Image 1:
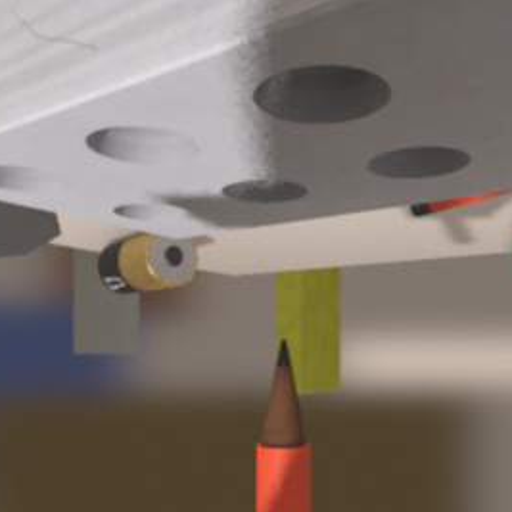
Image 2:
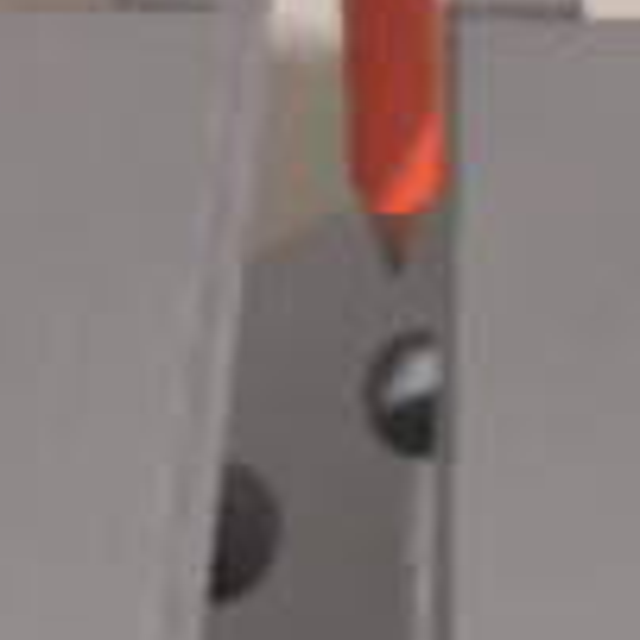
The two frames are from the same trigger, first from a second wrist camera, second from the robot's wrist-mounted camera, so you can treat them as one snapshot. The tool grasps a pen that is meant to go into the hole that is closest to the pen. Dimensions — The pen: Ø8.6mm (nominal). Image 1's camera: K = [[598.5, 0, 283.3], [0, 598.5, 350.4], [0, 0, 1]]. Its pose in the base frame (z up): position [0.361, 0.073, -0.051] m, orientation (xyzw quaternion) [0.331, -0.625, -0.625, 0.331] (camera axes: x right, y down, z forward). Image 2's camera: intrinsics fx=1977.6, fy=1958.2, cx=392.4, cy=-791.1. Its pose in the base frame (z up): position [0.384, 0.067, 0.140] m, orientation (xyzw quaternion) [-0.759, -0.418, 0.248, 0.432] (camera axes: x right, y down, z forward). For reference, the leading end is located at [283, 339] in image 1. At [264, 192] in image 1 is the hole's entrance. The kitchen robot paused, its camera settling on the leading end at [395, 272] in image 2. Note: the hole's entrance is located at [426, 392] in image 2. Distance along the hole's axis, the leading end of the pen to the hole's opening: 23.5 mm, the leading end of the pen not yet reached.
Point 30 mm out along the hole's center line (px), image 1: [264, 380]
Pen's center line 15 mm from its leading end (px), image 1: [283, 434]
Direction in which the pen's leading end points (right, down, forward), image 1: [0.00, -1.00, 0.00]
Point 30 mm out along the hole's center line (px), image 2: [424, 224]
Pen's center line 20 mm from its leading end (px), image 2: [391, 149]
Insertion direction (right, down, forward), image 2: [0.02, 0.86, 0.50]
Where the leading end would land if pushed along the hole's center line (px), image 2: [398, 401]
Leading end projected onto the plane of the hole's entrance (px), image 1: [283, 190]

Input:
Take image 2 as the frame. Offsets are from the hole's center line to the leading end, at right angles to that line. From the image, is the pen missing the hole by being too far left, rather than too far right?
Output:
Yes

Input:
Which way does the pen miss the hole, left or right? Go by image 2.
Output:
left

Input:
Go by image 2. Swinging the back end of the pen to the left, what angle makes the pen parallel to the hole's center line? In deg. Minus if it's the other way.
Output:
0
